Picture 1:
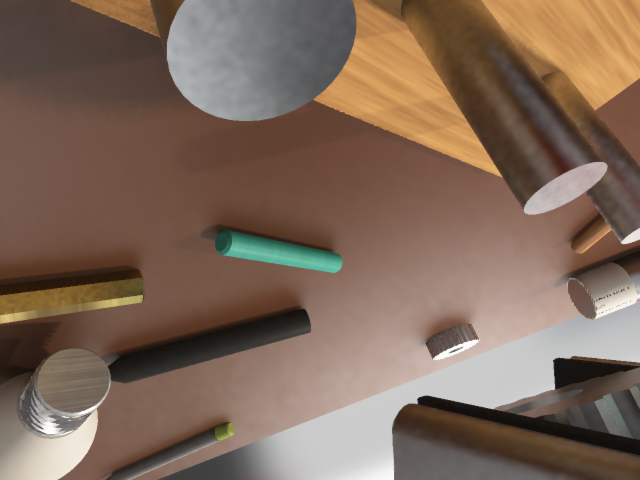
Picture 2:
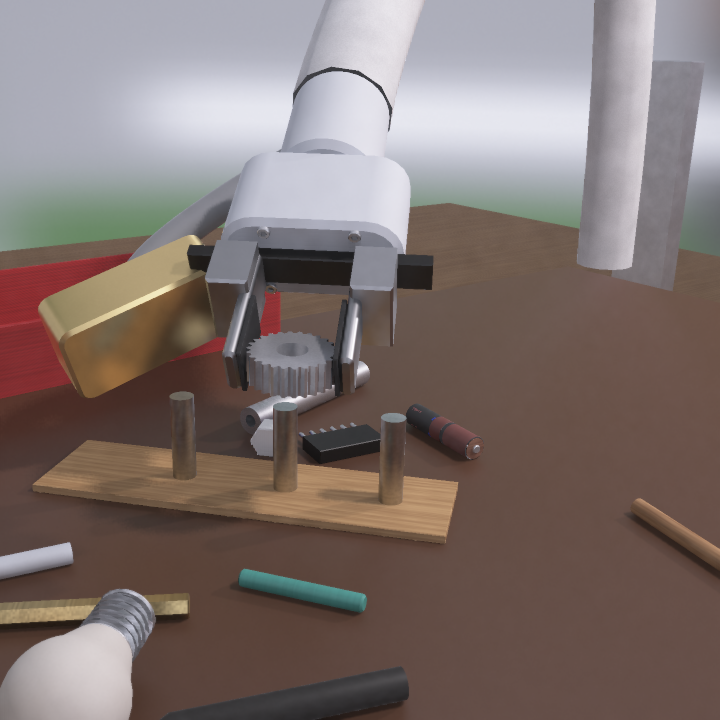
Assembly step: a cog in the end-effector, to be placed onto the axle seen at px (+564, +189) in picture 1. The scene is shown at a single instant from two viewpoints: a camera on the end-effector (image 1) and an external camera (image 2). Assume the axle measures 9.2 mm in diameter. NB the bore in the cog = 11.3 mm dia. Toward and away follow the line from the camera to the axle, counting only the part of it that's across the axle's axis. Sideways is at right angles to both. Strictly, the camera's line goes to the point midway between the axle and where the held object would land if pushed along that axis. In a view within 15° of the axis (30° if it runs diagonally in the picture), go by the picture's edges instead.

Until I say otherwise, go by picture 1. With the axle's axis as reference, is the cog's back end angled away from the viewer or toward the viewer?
away
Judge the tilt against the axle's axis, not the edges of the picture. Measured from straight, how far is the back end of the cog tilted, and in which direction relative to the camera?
4°, away from the camera
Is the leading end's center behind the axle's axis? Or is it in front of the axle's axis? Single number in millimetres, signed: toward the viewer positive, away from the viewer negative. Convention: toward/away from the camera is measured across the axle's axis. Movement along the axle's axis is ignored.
-12.6
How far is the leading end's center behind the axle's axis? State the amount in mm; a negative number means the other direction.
+12.6
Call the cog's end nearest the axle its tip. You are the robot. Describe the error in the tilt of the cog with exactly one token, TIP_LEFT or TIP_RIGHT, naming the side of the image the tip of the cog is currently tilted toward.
TIP_RIGHT
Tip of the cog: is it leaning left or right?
Right.
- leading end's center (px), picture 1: (536, 403)
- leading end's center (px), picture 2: (291, 377)
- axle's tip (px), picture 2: (285, 406)
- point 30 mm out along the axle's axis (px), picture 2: (285, 329)
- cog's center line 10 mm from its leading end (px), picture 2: (292, 351)
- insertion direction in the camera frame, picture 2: [-0.03, 0.95, 0.32]
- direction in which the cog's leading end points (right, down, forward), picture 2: [-0.05, 0.91, 0.42]
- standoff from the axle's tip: 18.4 mm
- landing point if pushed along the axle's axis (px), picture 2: (291, 426)
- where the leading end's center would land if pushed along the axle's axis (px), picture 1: (467, 274)
